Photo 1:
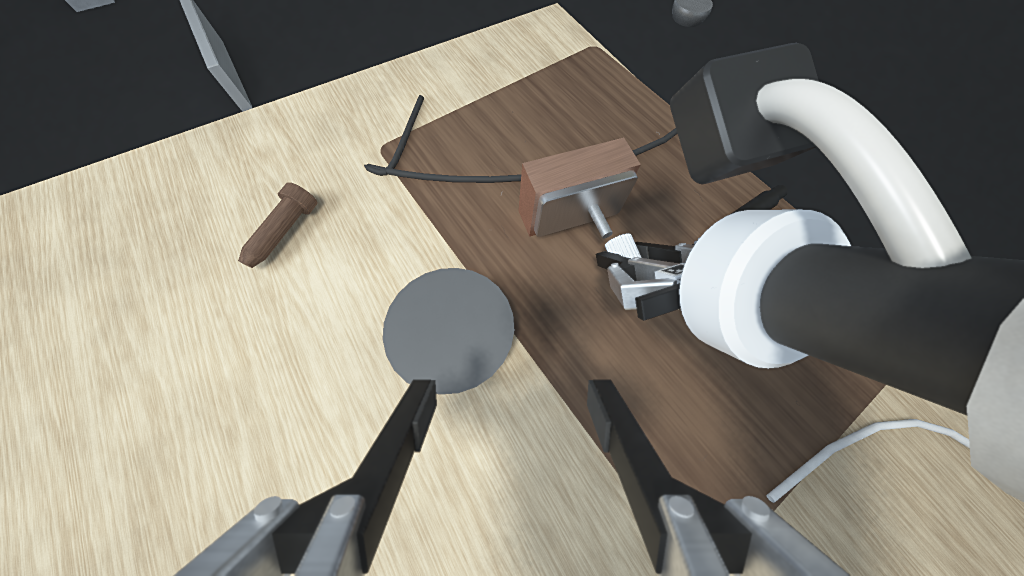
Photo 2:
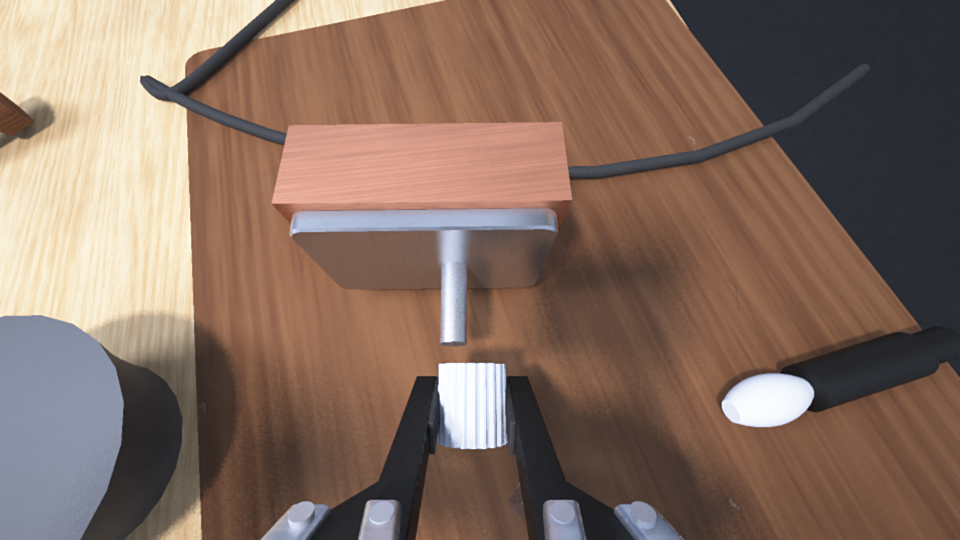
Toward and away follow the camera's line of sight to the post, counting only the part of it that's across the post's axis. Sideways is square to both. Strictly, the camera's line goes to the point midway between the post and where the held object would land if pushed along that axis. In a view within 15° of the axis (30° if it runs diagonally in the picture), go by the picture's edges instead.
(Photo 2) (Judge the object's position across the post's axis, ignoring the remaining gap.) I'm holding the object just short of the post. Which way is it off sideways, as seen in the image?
Right.
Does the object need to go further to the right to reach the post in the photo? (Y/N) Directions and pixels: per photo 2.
N
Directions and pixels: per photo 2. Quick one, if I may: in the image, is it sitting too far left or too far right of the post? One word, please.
right
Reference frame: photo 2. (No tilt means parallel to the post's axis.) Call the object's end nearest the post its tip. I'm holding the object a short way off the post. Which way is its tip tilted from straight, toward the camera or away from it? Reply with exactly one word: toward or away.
toward
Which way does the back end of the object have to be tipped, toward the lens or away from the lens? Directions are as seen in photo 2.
Toward the lens
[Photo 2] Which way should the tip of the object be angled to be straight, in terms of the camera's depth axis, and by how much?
Away from the camera, 7°
